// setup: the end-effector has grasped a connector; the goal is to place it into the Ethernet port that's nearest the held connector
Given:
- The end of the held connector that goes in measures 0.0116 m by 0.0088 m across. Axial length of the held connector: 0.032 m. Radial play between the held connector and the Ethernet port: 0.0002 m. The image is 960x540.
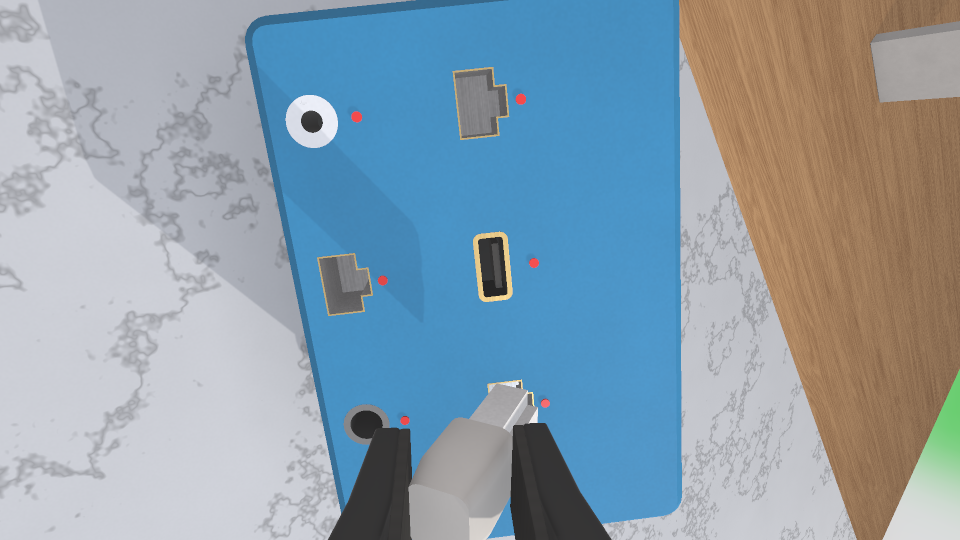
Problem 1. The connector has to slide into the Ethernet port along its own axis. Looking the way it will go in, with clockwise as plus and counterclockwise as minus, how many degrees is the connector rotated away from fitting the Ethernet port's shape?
+6°

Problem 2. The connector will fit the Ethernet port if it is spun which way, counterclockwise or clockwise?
counterclockwise

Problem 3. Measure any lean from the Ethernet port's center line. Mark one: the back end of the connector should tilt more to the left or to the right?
right

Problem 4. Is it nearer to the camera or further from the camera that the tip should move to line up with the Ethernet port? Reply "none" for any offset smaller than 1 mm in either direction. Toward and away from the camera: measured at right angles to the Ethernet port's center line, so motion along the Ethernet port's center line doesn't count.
further

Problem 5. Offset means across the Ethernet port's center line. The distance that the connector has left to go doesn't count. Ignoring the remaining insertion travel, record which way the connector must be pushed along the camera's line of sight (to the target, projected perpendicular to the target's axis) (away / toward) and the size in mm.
Away, 4.7 mm

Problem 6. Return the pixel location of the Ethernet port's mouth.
[507, 407]

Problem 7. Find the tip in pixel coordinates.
[512, 411]

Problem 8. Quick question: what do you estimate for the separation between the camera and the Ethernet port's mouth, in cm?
12.6 cm

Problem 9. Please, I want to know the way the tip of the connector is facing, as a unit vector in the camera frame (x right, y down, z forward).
[0.40, -0.30, 0.87]

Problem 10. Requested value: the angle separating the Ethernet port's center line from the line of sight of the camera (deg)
30°

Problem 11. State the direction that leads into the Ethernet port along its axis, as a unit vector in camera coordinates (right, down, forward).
[-0.06, -0.26, 0.96]

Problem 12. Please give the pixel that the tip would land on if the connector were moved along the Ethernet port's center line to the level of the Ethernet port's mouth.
[507, 388]

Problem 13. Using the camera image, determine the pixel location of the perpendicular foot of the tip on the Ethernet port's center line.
[512, 431]

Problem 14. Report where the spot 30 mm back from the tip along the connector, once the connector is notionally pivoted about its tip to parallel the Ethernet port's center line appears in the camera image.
[534, 513]
